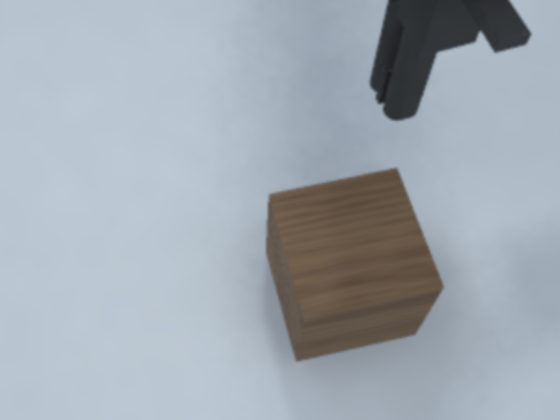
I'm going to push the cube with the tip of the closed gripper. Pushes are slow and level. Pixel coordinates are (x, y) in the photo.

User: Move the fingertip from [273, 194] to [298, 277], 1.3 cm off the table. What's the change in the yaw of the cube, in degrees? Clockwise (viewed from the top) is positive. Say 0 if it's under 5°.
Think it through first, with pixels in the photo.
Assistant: In the photo, it goes mostly down.
The center of mass is at [345, 267]. Projected to the push's height, it's at [341, 280].
The push's line passes left of the center of mass.
Pushing down, left of the center of mass, turns it counterclockwise.
Answer: -34
